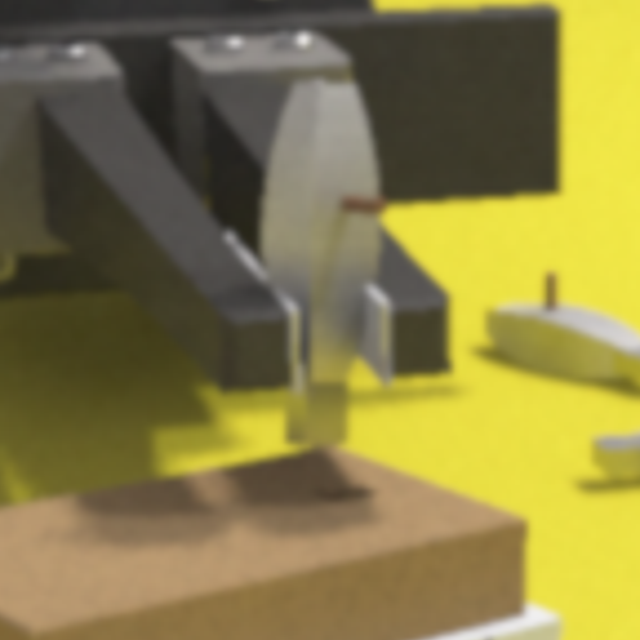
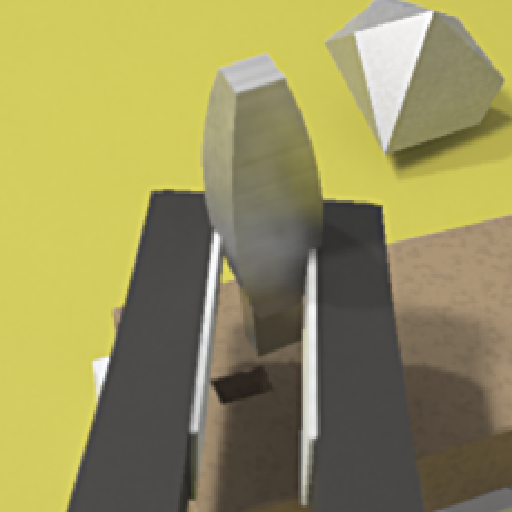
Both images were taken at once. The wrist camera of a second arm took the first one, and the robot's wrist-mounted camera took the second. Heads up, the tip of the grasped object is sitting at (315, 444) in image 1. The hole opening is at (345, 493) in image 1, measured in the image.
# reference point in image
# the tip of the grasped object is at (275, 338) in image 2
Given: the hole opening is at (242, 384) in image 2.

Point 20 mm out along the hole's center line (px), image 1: (343, 279)
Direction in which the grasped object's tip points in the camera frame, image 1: [-0.06, 0.97, 0.25]
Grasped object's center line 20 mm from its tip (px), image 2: (261, 189)
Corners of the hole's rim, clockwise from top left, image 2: (210, 379), (261, 366), (274, 389), (221, 404)
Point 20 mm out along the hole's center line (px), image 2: (243, 224)
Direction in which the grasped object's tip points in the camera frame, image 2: [0.01, 0.70, 0.71]
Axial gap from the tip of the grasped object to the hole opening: 5.2 mm
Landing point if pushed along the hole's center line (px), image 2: (273, 376)
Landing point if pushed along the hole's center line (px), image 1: (316, 499)

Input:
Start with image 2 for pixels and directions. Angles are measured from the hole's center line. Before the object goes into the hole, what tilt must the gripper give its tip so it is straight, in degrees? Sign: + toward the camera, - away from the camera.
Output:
+8°

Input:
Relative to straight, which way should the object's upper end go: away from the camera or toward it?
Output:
Its upper end should go away from the camera.

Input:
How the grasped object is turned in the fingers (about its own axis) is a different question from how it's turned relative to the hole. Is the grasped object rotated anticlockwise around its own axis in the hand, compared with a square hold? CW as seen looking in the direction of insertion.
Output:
Yes

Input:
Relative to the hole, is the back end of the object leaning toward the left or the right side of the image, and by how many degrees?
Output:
Toward the left side, 4 degrees

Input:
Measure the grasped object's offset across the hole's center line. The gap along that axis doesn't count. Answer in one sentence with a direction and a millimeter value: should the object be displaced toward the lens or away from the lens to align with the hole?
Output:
It should be displaced 1.2 mm toward the lens.

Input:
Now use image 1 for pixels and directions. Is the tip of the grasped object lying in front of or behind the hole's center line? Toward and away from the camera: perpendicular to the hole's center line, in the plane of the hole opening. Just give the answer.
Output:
In front

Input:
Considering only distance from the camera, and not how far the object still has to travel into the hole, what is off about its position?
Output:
It is too close to the camera

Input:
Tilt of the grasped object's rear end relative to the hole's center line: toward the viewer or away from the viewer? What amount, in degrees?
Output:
9° away

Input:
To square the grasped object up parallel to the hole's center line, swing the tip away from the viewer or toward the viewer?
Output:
Away
